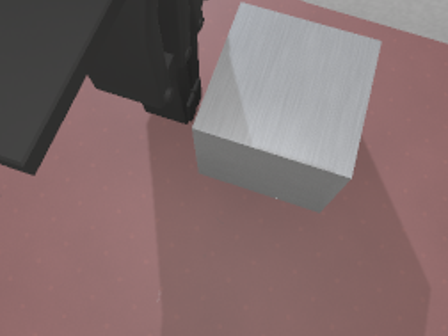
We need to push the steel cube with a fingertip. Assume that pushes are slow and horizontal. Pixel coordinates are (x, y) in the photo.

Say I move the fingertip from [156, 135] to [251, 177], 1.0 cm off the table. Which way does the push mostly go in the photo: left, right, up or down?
right

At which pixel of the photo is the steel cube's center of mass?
[282, 112]

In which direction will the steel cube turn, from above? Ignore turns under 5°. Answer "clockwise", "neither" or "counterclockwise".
counterclockwise
